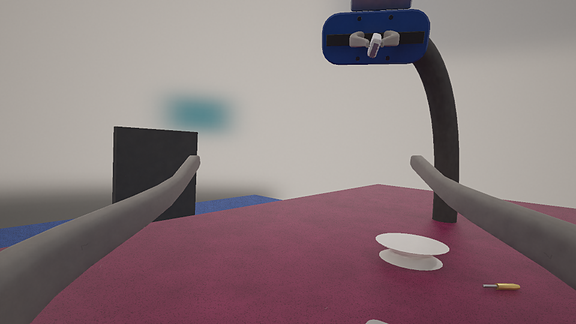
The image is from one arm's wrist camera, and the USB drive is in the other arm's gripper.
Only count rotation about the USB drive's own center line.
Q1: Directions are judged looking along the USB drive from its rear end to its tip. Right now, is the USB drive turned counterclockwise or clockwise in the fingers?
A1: counterclockwise
